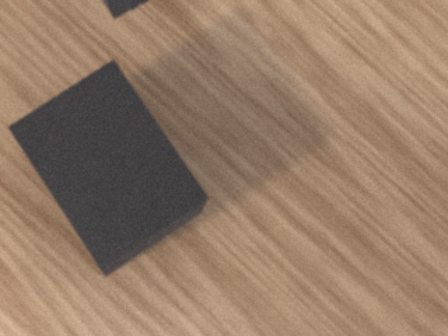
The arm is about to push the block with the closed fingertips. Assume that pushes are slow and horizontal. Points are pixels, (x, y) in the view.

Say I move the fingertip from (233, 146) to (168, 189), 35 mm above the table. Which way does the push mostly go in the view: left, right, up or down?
left

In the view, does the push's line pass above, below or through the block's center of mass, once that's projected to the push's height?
Below it

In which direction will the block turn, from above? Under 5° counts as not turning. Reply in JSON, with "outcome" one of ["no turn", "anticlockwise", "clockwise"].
{"outcome": "clockwise"}
